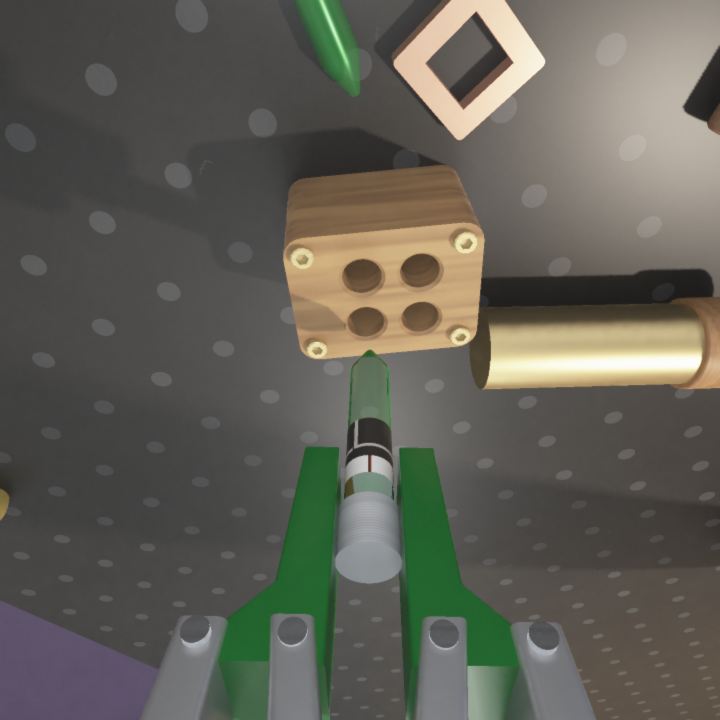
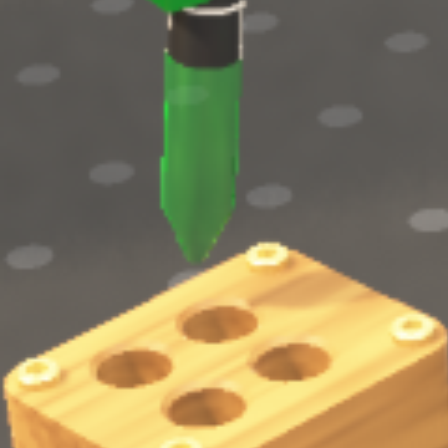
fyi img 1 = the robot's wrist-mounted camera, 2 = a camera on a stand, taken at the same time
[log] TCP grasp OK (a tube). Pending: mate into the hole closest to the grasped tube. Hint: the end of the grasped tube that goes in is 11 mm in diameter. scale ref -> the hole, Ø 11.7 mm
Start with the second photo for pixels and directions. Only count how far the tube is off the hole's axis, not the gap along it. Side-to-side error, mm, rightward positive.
-2.6 mm
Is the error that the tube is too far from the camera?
Yes
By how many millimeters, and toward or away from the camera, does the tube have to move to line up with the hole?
2.9 mm toward the camera.
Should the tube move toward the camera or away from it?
toward
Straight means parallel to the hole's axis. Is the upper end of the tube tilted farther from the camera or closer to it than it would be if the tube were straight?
closer
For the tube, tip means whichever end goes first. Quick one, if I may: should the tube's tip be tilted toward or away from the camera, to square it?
Toward
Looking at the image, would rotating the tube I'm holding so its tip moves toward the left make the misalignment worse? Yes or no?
Yes
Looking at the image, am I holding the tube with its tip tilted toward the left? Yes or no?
Yes
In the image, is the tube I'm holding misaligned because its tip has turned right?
No
